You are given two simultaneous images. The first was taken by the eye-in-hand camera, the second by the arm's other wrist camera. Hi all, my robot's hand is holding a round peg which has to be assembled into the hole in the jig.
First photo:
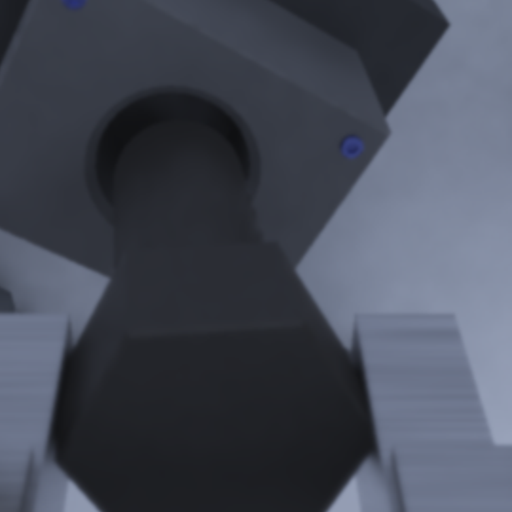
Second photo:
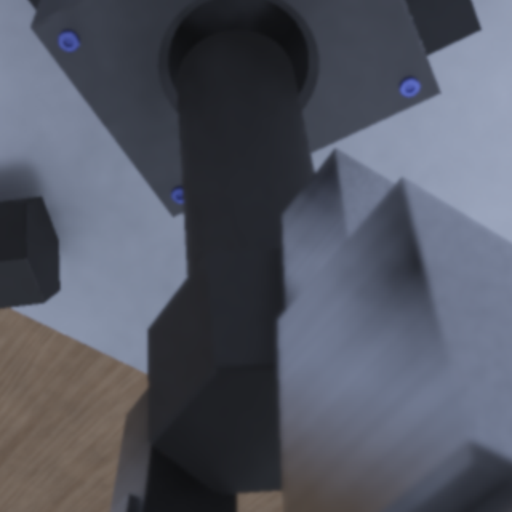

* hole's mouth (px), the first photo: [172, 171]
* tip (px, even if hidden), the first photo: [178, 179]
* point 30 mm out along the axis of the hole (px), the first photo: [172, 253]
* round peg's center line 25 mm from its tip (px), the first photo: [186, 233]
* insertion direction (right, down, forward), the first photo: [-0.03, -0.60, 0.80]
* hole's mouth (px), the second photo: [239, 68]
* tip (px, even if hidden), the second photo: [235, 78]
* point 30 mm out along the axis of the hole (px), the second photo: [241, 148]
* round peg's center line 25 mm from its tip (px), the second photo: [245, 155]
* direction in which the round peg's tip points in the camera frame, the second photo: [-0.09, -0.76, 0.64]
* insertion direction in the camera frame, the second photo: [-0.04, -0.70, 0.72]
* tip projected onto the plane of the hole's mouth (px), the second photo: [234, 71]
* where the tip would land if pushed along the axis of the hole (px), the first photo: [178, 173]
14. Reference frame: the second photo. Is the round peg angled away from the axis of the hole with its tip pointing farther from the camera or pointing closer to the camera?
closer
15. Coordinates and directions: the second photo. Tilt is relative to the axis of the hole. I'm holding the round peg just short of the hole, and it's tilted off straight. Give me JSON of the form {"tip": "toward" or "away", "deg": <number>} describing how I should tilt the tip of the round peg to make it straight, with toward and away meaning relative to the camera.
{"tip": "away", "deg": 6}
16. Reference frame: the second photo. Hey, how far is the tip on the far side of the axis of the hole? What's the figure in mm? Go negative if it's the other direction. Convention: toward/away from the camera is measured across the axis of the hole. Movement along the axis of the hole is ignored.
0.6
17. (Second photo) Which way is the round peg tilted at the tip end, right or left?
Left
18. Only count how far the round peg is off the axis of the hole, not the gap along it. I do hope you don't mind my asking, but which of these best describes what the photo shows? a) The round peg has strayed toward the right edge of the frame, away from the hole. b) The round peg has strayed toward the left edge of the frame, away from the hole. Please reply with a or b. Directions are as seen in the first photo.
a
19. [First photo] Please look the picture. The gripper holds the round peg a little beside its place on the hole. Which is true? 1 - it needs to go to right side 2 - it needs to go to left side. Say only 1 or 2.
2
